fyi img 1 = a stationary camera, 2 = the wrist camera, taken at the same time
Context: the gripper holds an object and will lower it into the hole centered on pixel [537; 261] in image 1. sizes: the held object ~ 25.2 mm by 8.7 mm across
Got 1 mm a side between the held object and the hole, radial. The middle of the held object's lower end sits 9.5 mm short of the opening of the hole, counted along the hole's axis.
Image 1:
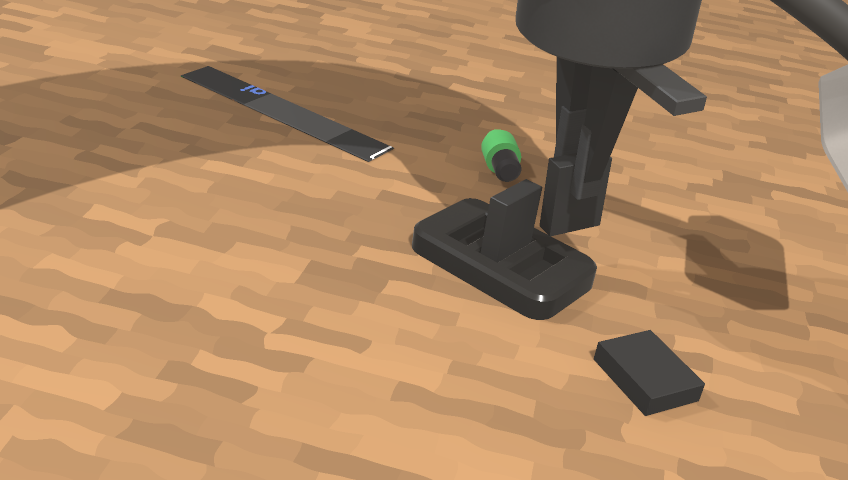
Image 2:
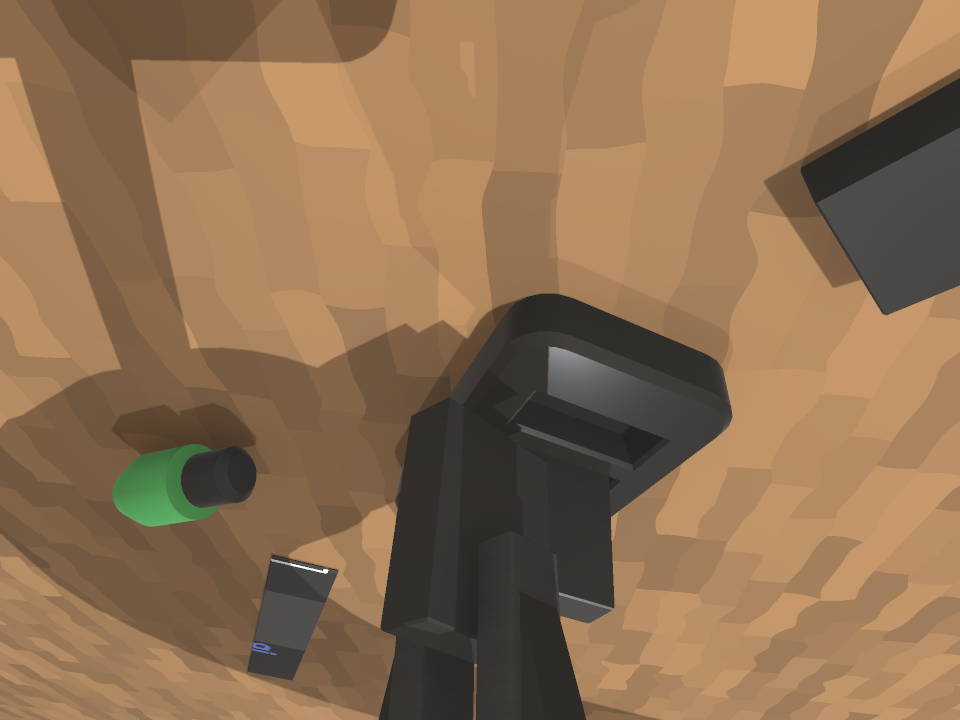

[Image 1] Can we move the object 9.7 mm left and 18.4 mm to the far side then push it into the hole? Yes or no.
No. That move goes the wrong way. Swing the object's rear end 3 deg right and 3 deg to the far side, pivoting on its leading end. Twist it 25 deg counterclockwise, as seen from its rear end. Shift the object 9.7 mm left and 18.4 mm to the near side. Then slide it straight in.
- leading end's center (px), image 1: [569, 226]
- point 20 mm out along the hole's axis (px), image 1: [546, 221]
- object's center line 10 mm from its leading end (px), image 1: [572, 206]
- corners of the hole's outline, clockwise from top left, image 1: [508, 267], [545, 245], [566, 255], [529, 279]
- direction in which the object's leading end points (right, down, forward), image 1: [-0.05, 0.83, 0.56]
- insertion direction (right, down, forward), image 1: [-0.12, 0.84, 0.53]
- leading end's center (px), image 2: [482, 439]
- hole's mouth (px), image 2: [587, 433]
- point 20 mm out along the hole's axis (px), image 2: [589, 530]
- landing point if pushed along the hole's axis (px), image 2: [487, 396]
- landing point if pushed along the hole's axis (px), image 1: [565, 244]
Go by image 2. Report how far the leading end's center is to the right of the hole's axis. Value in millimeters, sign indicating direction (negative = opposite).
-18.6
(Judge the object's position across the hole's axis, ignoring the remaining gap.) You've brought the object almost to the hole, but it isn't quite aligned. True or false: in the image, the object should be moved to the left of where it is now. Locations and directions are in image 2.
False
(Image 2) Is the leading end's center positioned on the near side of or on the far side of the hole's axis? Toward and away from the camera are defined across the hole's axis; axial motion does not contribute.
near side
